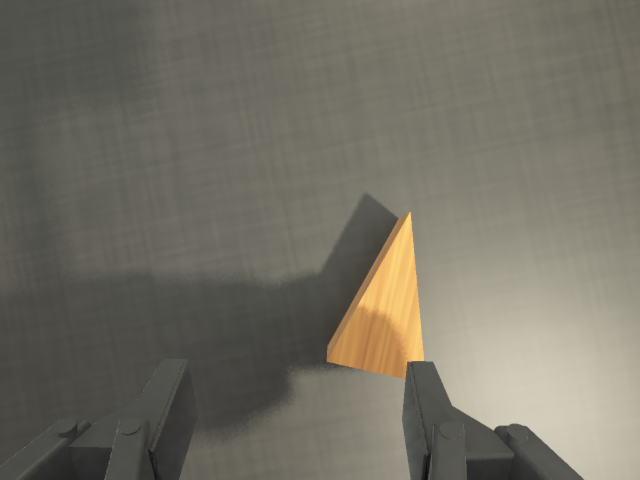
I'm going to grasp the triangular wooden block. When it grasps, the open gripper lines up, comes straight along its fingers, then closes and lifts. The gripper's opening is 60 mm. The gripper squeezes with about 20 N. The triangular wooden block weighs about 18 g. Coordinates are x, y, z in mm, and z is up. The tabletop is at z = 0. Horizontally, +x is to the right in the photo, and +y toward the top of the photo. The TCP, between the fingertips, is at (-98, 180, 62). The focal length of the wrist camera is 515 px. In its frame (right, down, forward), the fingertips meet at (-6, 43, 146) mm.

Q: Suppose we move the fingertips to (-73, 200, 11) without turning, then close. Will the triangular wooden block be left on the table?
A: No.

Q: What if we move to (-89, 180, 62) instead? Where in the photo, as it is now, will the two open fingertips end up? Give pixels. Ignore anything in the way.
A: (224, 389) and (436, 391)
